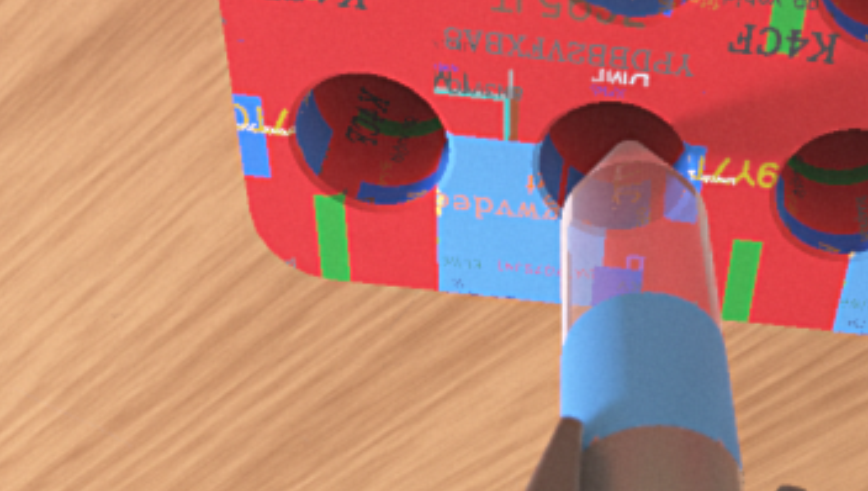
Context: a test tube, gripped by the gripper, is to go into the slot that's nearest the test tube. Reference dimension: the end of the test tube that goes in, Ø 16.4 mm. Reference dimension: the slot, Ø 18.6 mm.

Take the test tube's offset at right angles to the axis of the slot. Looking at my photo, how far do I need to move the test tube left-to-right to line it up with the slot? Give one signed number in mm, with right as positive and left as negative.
-2 mm
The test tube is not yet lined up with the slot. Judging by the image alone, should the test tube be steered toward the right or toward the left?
Toward the left
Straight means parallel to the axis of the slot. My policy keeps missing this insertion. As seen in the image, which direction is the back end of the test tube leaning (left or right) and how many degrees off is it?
Right, 5 degrees
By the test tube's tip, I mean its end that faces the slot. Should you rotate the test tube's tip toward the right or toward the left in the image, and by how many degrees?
Toward the right, 5°
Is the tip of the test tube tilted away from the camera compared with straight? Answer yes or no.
yes
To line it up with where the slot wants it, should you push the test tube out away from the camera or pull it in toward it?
Push out
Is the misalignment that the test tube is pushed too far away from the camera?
No
